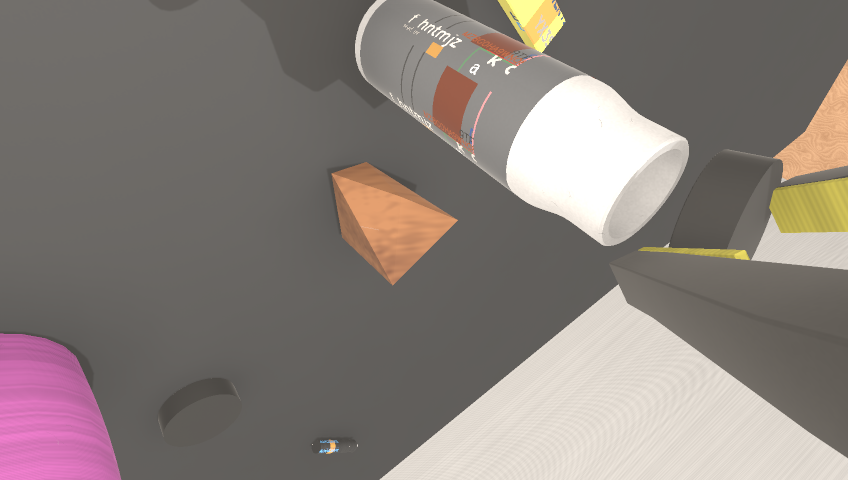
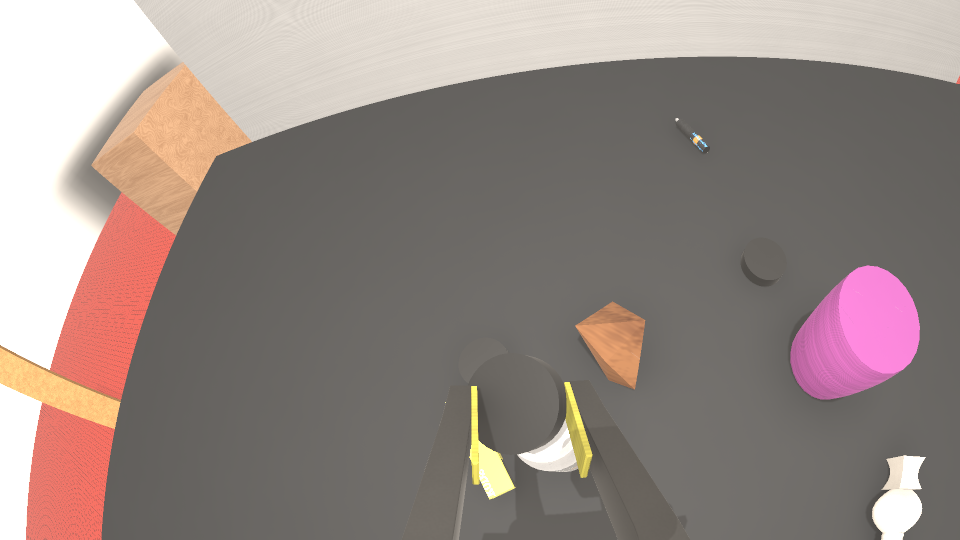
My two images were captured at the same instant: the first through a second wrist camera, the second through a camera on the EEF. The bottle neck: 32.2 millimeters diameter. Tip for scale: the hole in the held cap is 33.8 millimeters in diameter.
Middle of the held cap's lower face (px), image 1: [698, 222]
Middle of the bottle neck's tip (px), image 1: [645, 196]
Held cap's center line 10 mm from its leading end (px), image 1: [743, 235]
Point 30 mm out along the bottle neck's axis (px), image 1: [763, 269]
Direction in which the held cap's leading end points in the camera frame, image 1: [-0.68, -0.33, 0.65]
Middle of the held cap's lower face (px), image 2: [521, 403]
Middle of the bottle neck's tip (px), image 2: [542, 423]
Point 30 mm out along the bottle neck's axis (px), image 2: [530, 412]
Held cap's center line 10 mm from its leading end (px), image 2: [510, 403]
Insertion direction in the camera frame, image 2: [0.28, 0.47, 0.84]
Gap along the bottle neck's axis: 1.16 cm
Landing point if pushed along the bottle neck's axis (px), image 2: [526, 408]
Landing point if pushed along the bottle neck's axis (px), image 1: [659, 198]

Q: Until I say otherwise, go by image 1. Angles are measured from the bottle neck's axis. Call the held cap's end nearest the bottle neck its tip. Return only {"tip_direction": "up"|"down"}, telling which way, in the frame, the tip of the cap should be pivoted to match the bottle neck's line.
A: {"tip_direction": "up"}

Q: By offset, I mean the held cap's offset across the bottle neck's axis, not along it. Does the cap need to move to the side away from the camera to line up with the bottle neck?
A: No

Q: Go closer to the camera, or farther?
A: Closer.
